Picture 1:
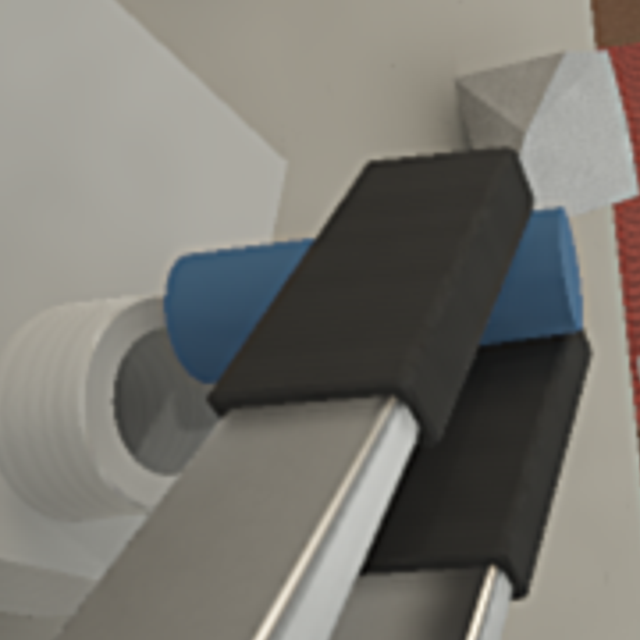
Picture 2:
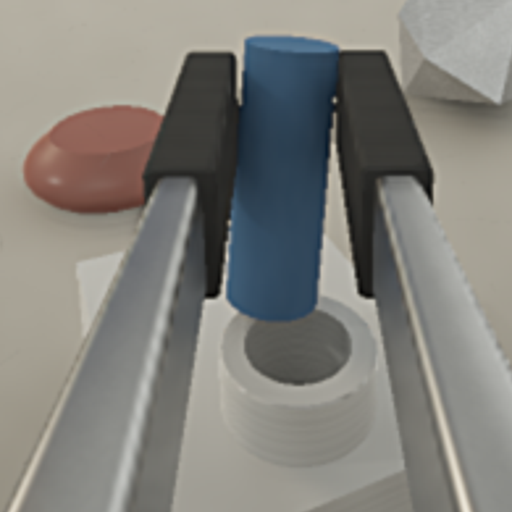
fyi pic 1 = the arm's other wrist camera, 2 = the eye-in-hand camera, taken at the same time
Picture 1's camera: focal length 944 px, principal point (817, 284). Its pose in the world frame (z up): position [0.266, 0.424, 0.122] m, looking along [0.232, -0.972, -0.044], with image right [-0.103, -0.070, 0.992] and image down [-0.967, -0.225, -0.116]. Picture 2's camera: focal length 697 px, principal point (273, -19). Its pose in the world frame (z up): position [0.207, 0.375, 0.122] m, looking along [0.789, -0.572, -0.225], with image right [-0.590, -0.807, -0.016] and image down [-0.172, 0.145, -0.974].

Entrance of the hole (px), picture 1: (171, 401)
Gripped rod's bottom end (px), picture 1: (202, 318)
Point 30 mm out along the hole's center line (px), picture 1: (404, 374)
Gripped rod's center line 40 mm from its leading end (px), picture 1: (516, 276)
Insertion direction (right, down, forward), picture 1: [-0.99, 0.12, 0.04]
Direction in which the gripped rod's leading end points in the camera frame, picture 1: [-0.98, 0.14, -0.13]
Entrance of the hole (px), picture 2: (297, 342)
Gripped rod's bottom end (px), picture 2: (271, 295)
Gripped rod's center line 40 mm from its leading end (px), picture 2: (288, 83)
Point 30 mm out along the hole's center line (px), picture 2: (296, 184)
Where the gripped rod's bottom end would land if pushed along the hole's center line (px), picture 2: (271, 303)
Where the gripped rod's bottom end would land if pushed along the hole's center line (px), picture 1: (189, 319)
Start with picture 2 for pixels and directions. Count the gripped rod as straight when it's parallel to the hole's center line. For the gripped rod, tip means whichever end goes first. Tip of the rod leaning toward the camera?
Yes
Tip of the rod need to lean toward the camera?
No
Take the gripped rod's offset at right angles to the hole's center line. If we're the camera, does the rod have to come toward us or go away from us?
toward us
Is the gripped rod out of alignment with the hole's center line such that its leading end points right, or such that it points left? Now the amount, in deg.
Left, 5.3°
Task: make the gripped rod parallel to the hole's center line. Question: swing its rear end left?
Yes
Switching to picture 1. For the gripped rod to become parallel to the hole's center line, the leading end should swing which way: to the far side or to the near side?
Far side
